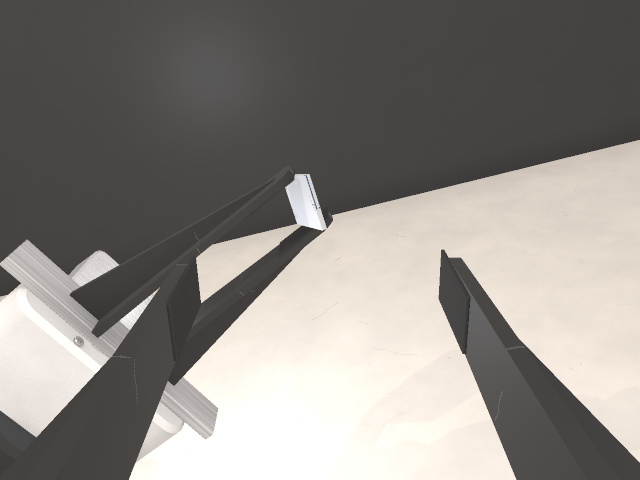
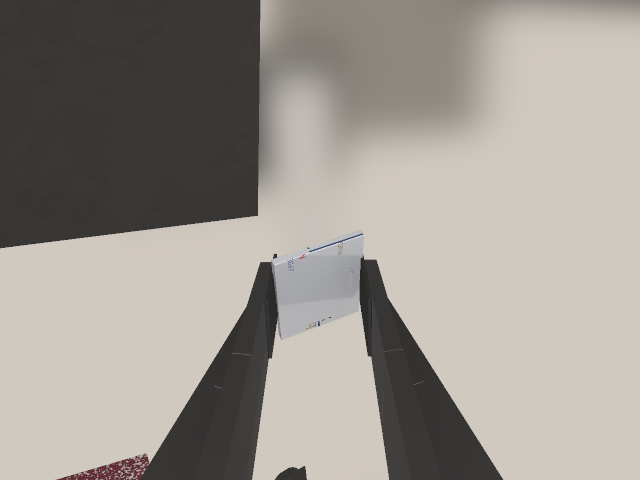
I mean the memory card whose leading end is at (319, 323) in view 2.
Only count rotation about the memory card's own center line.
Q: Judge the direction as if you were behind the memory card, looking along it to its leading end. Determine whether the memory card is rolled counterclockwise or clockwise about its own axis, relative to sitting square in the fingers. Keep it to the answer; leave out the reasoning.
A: counterclockwise
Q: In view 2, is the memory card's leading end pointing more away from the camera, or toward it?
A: away
